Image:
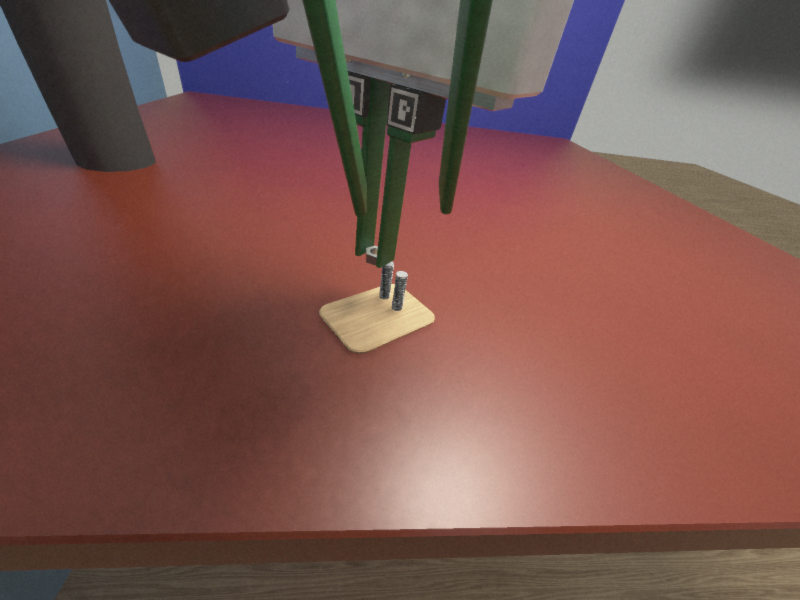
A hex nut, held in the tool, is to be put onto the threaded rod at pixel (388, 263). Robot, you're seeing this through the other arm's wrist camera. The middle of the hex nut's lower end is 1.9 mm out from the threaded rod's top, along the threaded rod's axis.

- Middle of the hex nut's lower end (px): [375, 260]
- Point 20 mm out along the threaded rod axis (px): [391, 236]
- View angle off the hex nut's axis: 58 degrees
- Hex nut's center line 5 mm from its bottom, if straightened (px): [375, 253]
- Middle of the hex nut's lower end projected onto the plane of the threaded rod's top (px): [375, 262]
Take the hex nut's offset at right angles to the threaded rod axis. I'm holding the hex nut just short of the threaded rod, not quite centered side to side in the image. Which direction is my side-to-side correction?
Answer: Rightward.
